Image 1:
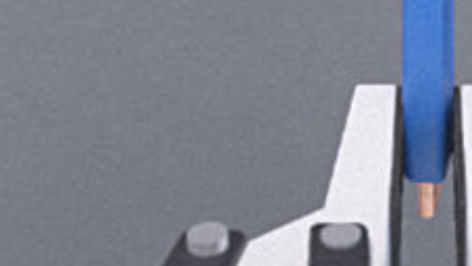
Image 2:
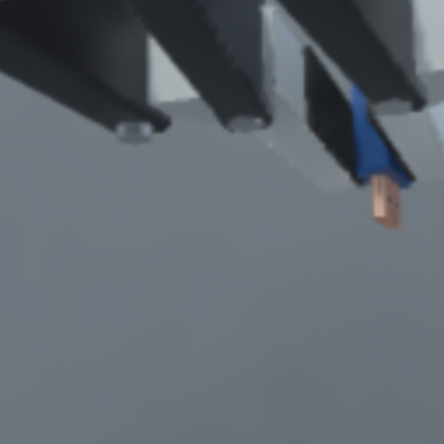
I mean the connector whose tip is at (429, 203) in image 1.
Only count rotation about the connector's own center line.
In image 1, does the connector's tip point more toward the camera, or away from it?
Away
